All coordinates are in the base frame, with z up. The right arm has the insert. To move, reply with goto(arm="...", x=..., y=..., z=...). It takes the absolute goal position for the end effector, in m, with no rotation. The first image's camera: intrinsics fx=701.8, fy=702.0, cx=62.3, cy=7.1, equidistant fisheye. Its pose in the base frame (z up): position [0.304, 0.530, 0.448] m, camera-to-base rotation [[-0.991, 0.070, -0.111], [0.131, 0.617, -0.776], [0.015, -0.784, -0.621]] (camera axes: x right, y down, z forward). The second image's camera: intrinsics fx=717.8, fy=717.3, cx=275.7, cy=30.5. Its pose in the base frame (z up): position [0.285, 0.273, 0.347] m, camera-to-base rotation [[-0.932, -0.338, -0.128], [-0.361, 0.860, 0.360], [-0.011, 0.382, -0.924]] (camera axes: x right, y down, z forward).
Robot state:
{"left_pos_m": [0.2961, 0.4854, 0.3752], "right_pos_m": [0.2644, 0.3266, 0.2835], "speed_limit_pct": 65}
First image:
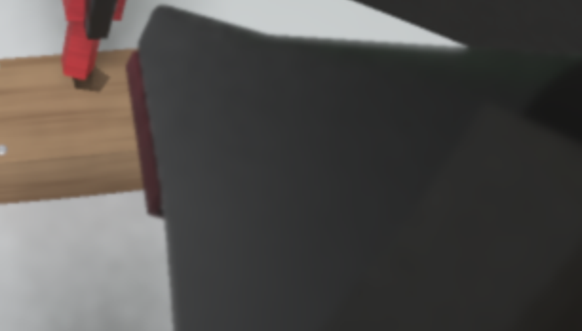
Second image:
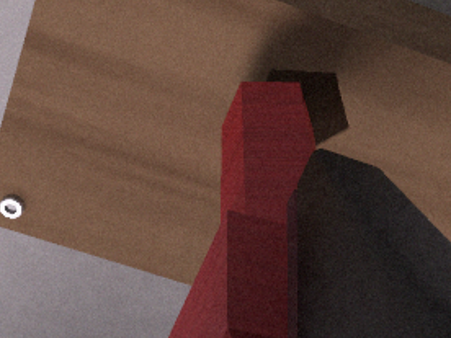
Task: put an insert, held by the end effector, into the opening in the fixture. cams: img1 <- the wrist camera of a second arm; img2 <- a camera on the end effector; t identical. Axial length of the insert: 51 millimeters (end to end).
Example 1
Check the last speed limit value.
65%

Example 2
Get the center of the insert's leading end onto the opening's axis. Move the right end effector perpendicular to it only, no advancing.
goto(arm="right", x=0.2587, y=0.3274, z=0.2835)

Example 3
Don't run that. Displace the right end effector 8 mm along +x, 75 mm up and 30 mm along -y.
goto(arm="right", x=0.2724, y=0.2966, z=0.3585)
